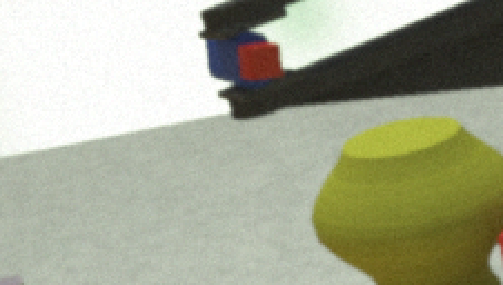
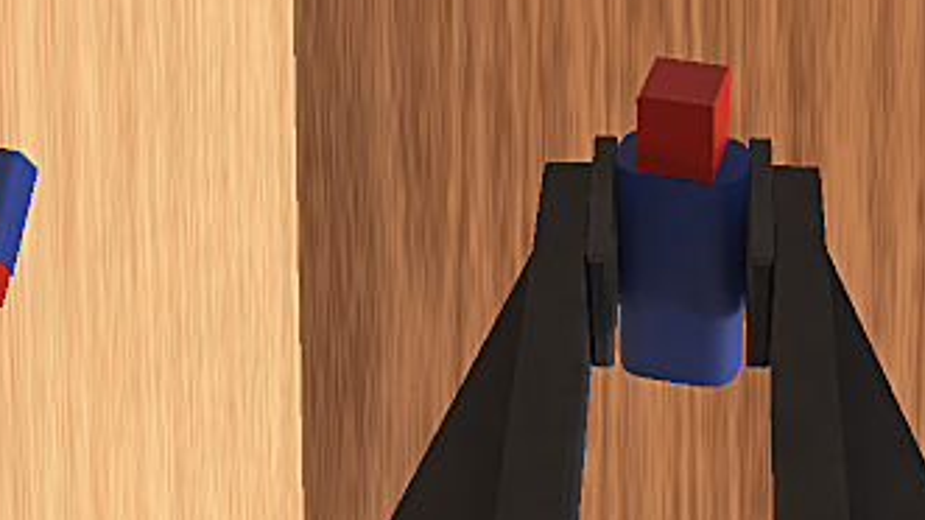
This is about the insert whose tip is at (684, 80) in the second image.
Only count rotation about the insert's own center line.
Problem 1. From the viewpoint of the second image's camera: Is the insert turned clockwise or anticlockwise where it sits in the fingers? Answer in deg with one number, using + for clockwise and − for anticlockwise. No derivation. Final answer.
12
